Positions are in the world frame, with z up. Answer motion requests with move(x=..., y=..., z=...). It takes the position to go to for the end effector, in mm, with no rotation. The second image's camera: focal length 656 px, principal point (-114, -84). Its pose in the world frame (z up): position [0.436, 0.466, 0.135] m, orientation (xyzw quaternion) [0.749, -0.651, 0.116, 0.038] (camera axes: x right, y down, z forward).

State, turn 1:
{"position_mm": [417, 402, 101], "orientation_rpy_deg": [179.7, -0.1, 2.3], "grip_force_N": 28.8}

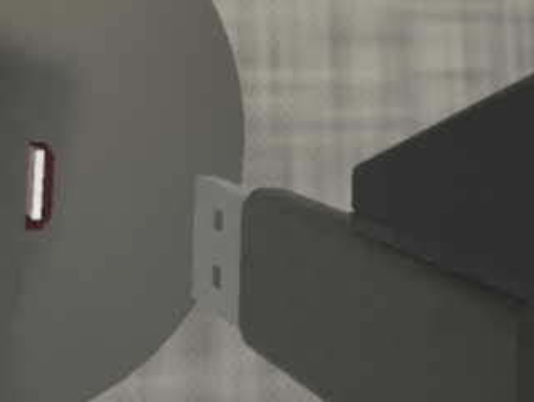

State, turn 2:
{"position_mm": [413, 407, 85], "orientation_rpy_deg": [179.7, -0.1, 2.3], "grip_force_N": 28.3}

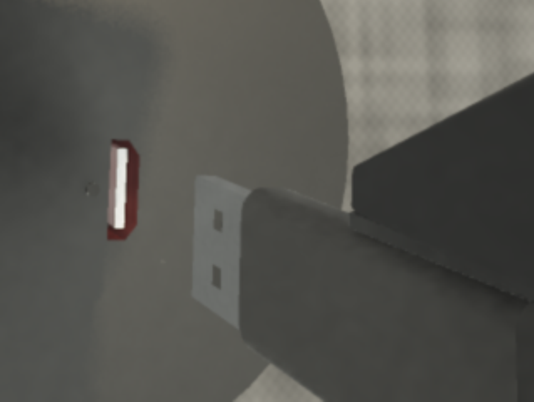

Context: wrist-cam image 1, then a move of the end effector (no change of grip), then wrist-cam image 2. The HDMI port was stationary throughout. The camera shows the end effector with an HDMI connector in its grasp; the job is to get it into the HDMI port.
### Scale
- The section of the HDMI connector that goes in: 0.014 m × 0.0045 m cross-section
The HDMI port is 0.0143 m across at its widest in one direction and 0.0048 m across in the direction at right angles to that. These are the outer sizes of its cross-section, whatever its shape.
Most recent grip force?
28.3 N

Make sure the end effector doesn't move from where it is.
move(x=413, y=407, z=85)

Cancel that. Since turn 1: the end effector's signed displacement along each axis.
[-4, 5, -16]
